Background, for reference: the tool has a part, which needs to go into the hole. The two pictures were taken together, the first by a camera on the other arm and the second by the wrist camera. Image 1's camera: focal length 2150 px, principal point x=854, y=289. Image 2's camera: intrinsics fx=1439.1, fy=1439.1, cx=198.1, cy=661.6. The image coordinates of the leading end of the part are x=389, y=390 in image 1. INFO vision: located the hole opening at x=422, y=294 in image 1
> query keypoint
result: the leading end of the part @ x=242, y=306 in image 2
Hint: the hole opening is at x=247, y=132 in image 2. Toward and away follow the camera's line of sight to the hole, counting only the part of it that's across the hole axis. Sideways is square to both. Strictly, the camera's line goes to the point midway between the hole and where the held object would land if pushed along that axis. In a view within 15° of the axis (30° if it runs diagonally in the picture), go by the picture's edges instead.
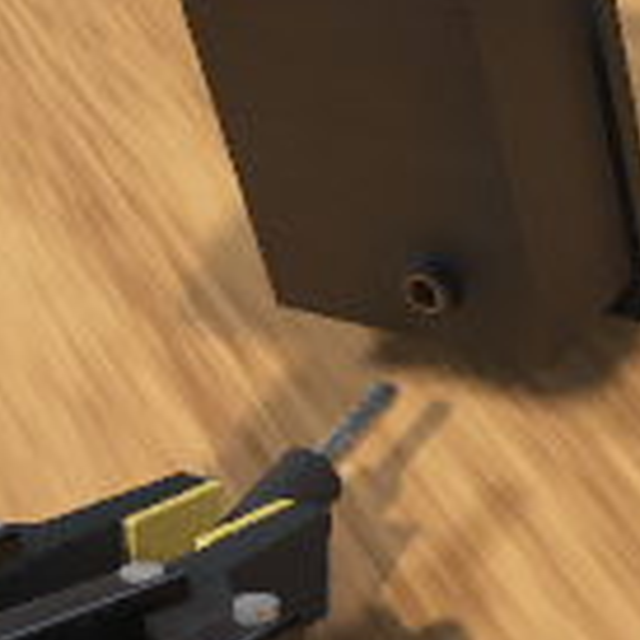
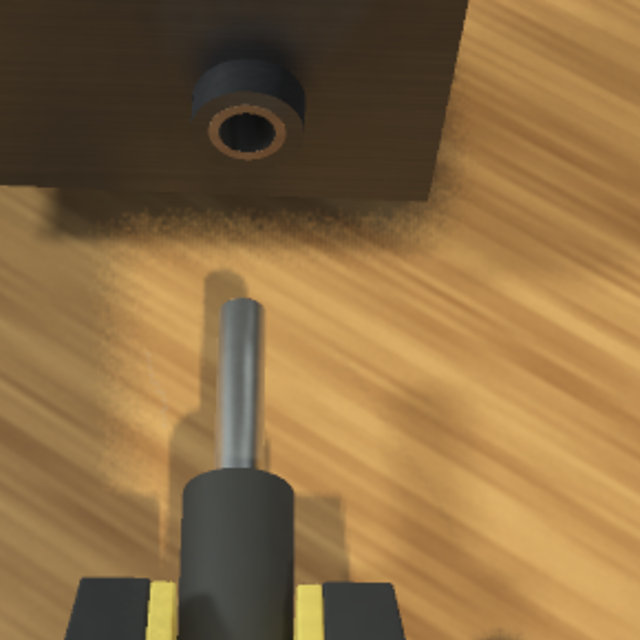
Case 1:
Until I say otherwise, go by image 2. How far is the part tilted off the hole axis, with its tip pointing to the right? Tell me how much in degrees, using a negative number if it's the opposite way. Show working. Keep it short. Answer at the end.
Tip at x=242, y=306
30 mm back along its center line: x=235, y=633
If it were straight, that would be at x=223, y=636
The difference has a component of 11.6 px to the right
At about 13.02 px/mm, that's 11.6 / 13.02 = 0.9 mm
Its rear end leans asin(0.9 / 30) = 2° that way, so its tip points to the left
Final answer: -2

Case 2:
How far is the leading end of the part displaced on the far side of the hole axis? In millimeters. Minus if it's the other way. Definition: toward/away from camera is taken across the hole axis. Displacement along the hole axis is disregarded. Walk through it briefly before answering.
Image 2: tip at x=242, y=306, hole at x=247, y=132
Image 1: tip at x=389, y=390, hole at x=422, y=294
Let g be the gap along the axis, d the offset away from image 2's camera, and s the offset to the right in image 2
s ≈ 0.4 mm
In image 2 it looks 13.8 mm out along the axis: 0.76 g + 0.65 d = 13.8
In image 1 it looks 5.7 mm across the axis (right is positive): 0.68 d + 0.73 s = 5.7
Solving: g = 11.4 mm, d = 8.0 mm
Final answer: 8.0

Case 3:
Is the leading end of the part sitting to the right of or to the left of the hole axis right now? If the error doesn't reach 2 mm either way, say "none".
none

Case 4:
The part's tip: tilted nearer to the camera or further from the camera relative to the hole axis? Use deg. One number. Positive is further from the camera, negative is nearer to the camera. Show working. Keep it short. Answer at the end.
If it were straight, the part would be seen about 56° from end-on
It's seen about 54° from end-on
Its rear end leans 56 - 54 = 2° nearer to the camera, so its tip points further from the camera
Final answer: 2

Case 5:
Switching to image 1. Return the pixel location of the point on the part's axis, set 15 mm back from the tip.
x=326, y=460

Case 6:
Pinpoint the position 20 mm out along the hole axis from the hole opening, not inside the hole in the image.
x=336, y=383

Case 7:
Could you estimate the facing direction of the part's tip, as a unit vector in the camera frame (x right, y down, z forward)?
[0.39, -0.56, 0.73]

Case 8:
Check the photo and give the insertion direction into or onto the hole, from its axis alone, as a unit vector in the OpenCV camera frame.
[0.42, -0.58, 0.70]

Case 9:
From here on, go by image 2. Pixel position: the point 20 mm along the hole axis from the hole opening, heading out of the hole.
x=234, y=341

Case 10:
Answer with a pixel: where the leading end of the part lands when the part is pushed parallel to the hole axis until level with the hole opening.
x=248, y=196

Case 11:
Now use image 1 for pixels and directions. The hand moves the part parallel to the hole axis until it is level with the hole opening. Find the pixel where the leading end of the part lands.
x=436, y=340

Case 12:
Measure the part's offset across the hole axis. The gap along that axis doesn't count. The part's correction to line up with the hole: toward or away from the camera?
Toward

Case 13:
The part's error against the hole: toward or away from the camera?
Away

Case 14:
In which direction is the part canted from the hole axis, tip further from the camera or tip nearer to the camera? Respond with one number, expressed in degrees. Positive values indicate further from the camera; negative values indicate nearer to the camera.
2

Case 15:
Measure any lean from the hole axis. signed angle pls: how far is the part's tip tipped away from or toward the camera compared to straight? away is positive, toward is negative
+2°
